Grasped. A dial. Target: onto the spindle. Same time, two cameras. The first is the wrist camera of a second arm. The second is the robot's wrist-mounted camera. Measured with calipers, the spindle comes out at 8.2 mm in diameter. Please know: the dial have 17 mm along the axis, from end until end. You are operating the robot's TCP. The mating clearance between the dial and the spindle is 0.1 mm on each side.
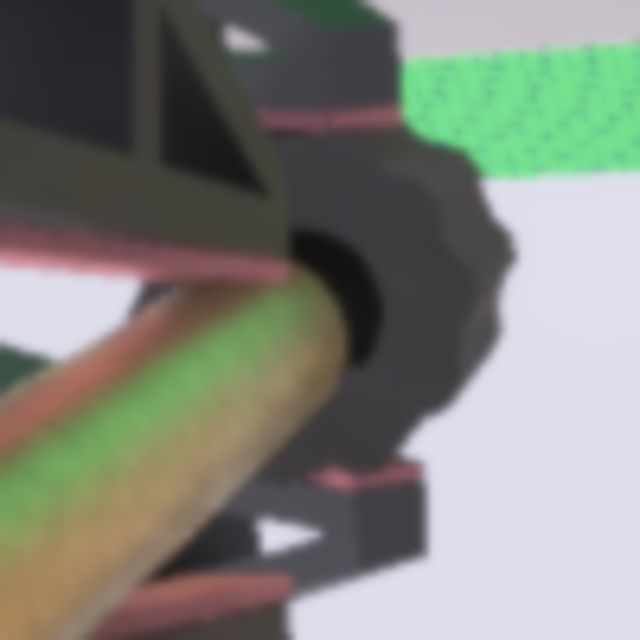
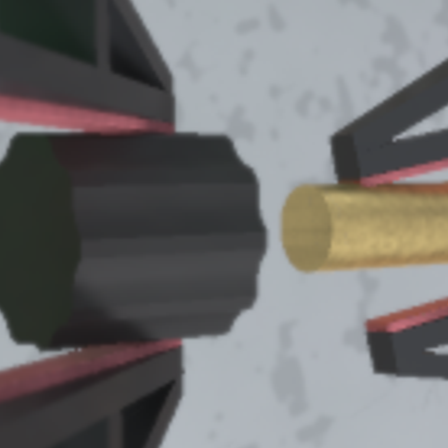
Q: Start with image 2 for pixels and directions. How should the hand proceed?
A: It's lined up and straight, so push it straight on.
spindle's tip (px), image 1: [258, 343]
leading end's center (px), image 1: [300, 310]
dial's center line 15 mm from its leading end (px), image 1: [350, 271]
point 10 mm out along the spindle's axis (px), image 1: [298, 312]
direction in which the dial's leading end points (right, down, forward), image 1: [-0.09, 0.13, -0.99]
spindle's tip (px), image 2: [305, 228]
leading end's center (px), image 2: [209, 233]
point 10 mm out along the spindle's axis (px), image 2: [213, 232]
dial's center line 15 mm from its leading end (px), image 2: [53, 239]
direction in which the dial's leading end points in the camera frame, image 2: [0.81, -0.01, 0.59]
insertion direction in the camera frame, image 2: [0.81, -0.01, 0.59]
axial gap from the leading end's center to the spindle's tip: 10.5 mm
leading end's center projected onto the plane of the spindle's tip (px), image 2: [305, 228]
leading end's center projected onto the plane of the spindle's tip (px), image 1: [258, 343]
